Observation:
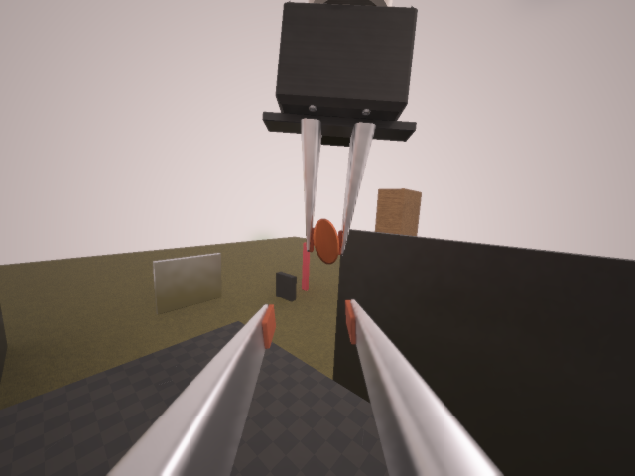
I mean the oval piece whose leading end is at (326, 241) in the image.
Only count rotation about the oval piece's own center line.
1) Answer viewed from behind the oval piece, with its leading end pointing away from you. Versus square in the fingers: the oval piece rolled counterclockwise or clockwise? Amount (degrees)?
Clockwise, 16.0°
